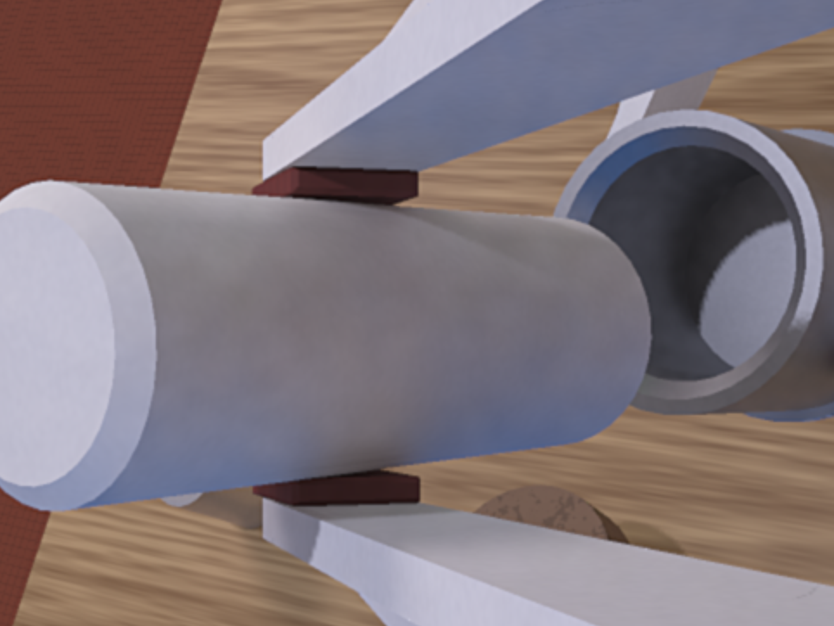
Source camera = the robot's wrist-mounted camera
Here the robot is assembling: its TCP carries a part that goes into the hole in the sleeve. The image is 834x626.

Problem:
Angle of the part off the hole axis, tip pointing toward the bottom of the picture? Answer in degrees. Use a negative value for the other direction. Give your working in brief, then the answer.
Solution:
Tip at (560, 331)
50 mm back along its center line: (206, 341)
If it were straight, that would be at (215, 317)
The difference has a component of 25.1 px toward the bottom of the picture
At about 12.91 px/mm, that's 25.1 / 12.91 = 1.9 mm
Its back end leans asin(1.9 / 50) = 2° that way, so its tip points toward the top of the picture
Answer: -2
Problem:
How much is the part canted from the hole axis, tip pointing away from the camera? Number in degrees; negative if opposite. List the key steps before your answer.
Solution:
Tip at (560, 331)
50 mm back along its center line: (206, 341)
If it were straight, that would be at (215, 317)
The difference has a component of 7.2 px further from the camera
At about 9.22 px/mm, that's 7.2 / 9.22 = 0.8 mm
Its back end leans asin(0.8 / 50) = 1° that way, so its tip points nearer to the camera
Answer: -1
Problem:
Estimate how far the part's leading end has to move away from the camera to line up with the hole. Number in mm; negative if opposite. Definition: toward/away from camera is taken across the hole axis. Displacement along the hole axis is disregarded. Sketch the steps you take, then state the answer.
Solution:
Tip at (560, 331), hole at (674, 262)
Gap along the axis ≈ 24.4 mm
Pushed straight in, it lands at (674, 335)
Its miss has a component of 5.8 px nearer to the camera
Scale that way ≈ 7.91 px/mm
Offset = 5.8 / 7.91 = 0.7 mm
Answer: 0.7
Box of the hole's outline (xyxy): [571, 143, 788, 381]
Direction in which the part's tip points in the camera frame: [0.66, -0.01, 0.75]
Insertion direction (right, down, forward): [0.64, 0.03, 0.77]
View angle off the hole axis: 28 deg
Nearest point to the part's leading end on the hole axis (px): (561, 249)
